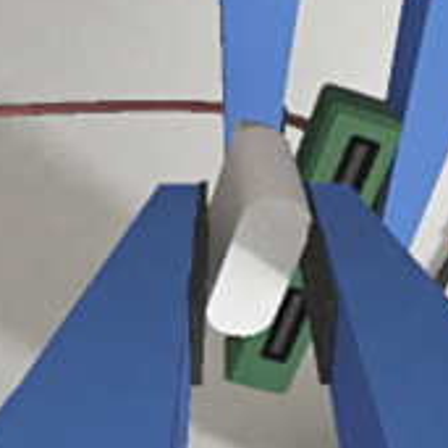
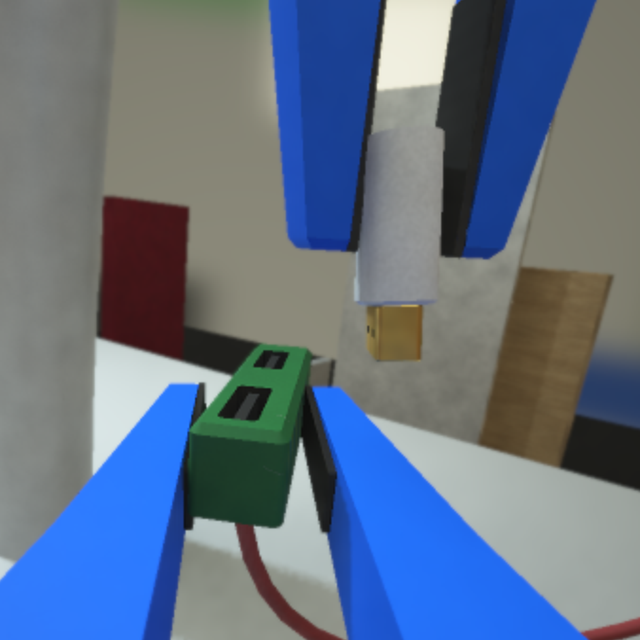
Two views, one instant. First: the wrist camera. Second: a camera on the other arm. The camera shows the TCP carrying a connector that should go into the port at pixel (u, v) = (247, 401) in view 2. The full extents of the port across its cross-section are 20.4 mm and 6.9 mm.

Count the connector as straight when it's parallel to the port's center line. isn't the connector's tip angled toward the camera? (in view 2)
yes
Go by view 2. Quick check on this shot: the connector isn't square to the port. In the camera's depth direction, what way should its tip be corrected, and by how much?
Away from the camera, 5.3°
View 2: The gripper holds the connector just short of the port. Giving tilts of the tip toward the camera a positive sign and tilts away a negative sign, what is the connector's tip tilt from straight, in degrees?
+5.3°
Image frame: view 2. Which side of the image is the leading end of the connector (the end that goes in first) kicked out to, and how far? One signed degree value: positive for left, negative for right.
-5.7°
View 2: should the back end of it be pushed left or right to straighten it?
right
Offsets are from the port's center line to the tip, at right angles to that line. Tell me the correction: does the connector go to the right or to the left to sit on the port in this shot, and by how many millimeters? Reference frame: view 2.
To the left, 23.6 millimeters
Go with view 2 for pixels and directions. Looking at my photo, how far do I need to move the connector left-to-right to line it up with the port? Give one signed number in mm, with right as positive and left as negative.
-23.6 mm
